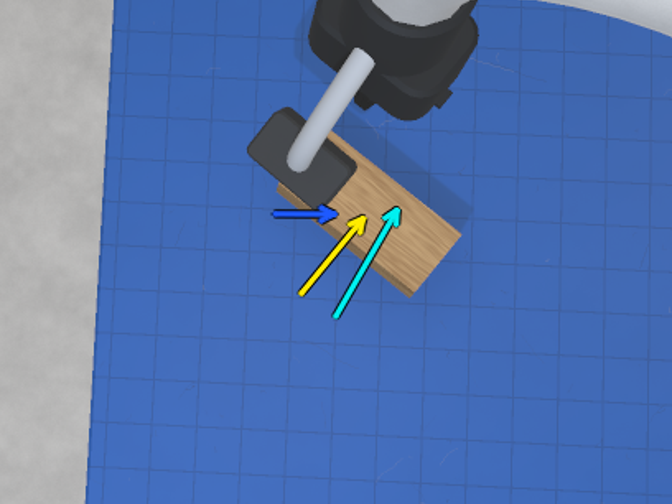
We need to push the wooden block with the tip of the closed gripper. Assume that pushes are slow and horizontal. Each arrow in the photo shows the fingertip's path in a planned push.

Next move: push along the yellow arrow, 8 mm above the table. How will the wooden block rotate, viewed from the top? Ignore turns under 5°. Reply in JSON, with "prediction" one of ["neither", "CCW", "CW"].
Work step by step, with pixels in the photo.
The push goes from [301, 293] to [363, 218].
In the photo, it goes mostly up.
The center of mass is at [367, 212].
The push's line passes through the center of mass.
Pushing up, through the center of mass, slides it with almost no turn.
Answer: {"prediction": "neither"}
